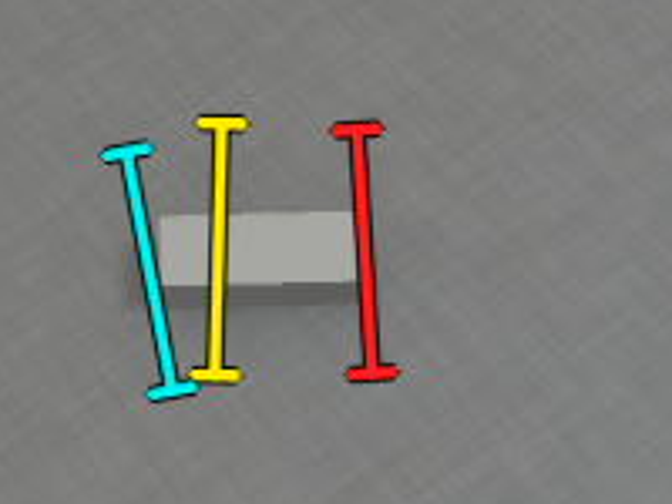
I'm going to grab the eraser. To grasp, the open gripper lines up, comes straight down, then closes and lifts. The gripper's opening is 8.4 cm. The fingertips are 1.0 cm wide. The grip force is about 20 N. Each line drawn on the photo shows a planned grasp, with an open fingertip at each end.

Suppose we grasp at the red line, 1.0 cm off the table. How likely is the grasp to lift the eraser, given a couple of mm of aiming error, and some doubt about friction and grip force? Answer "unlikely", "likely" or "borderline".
likely
